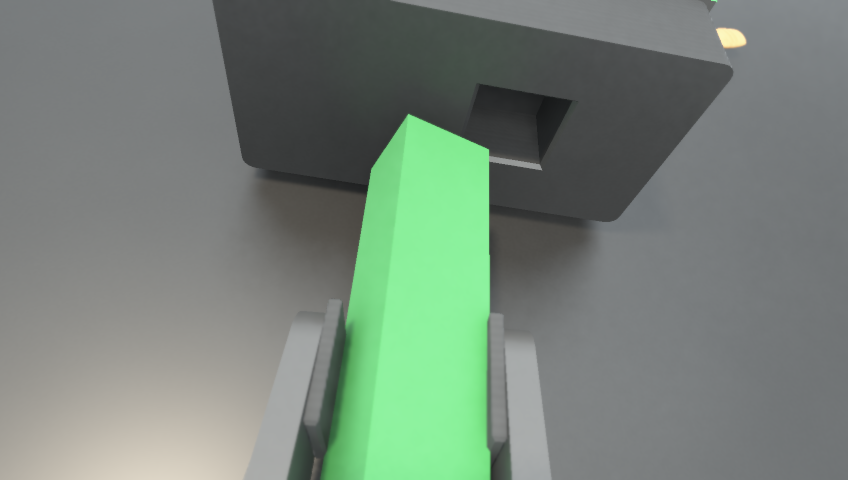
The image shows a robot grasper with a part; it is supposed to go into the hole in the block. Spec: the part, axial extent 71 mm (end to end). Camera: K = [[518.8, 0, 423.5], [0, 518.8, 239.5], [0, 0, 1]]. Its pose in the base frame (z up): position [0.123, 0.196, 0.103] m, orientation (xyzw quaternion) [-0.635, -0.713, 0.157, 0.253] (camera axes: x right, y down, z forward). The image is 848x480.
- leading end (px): (428, 159)
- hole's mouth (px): (512, 130)
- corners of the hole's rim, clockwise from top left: (479, 87), (572, 104), (539, 167), (458, 153)
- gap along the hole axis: 7 mm
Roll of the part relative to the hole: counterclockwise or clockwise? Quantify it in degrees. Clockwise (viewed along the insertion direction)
18° clockwise
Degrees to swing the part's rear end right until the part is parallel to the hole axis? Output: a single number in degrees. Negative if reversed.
0
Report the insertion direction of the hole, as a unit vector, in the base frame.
[-1.00, 0.00, 0.00]
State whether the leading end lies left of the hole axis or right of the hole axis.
left
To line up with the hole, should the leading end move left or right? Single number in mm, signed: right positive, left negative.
+17
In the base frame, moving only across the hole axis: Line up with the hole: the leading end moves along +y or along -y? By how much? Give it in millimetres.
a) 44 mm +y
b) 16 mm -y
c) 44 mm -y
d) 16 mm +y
d
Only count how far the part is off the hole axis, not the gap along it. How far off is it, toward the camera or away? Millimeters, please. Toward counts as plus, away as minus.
-2 mm
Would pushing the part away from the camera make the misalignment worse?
Yes
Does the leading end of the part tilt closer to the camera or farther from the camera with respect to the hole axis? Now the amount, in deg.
0°
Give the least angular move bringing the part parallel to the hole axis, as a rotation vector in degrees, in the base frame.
[0, 0, 0]
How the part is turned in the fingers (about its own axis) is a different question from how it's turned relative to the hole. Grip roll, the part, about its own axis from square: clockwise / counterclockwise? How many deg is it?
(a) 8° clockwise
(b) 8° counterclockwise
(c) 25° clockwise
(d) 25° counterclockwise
c
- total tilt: 0°
